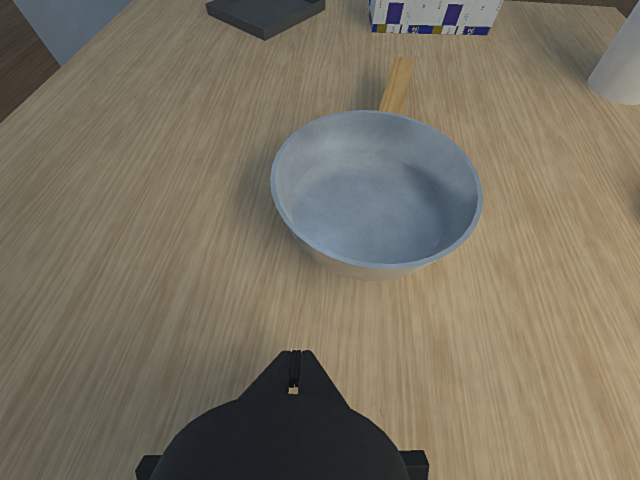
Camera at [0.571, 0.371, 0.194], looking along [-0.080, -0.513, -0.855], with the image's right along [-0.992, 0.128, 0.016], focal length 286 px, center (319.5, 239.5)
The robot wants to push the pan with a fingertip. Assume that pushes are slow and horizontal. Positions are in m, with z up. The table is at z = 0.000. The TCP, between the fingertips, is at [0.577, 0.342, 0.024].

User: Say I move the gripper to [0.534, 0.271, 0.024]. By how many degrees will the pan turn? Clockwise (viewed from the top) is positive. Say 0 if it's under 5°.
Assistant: 0

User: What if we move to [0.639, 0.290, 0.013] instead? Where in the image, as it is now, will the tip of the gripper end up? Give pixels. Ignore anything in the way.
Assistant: [198, 288]

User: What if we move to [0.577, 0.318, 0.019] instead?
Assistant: [293, 315]

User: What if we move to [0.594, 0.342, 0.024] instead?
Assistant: [265, 358]

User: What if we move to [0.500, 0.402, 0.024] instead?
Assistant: [469, 466]
